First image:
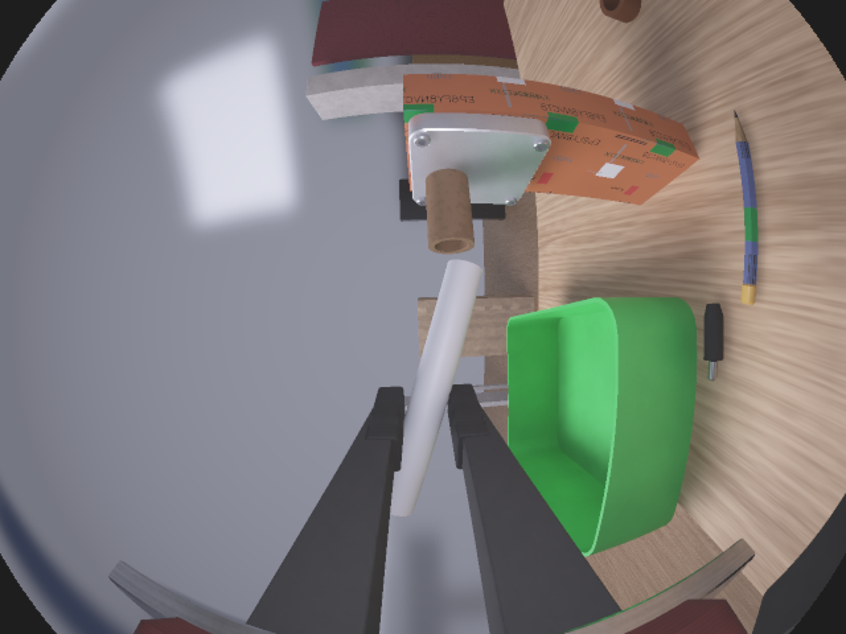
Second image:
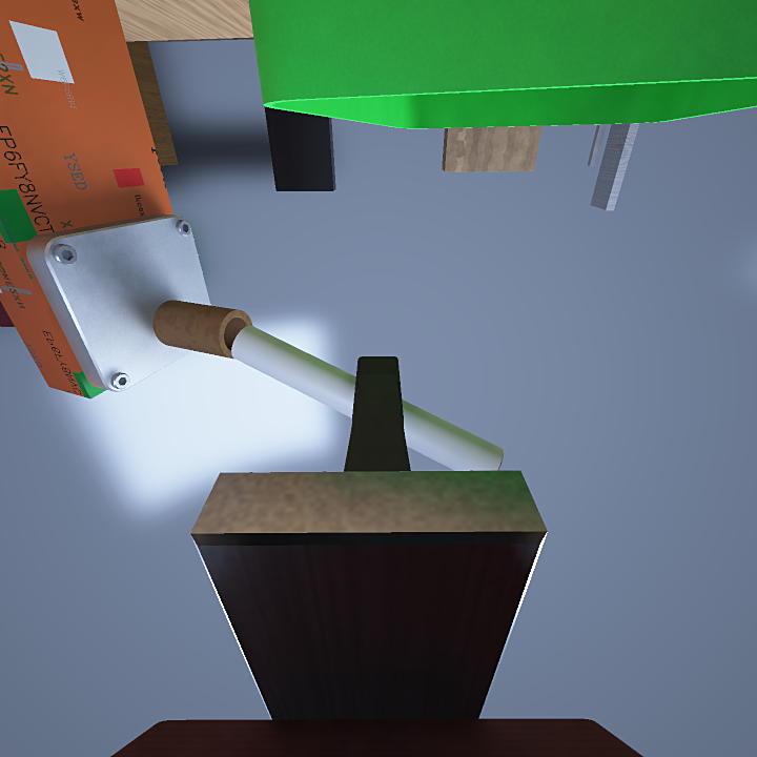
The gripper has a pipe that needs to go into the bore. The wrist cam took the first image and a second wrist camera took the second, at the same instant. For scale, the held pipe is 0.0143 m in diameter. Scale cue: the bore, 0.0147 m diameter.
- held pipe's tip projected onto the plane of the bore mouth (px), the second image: (216, 337)
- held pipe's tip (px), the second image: (244, 342)
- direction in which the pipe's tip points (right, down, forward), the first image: [0.27, -0.95, 0.13]
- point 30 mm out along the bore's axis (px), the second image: (298, 345)
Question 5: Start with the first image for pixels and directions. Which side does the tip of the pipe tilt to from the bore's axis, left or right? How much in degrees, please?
right, 18 degrees
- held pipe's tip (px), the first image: (465, 266)
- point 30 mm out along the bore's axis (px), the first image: (455, 312)
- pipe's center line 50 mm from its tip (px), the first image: (432, 388)
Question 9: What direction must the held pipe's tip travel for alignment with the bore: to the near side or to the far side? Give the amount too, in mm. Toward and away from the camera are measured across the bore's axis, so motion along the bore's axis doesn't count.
far side, 10.7 mm
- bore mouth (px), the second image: (237, 334)
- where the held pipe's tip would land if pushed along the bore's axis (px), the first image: (462, 236)
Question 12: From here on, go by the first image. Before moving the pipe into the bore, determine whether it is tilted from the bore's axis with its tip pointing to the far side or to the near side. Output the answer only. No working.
far side
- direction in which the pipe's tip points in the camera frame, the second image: [-0.89, -0.43, 0.14]
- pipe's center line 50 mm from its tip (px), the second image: (358, 399)
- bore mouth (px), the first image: (451, 246)
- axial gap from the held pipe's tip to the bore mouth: 13.3 mm
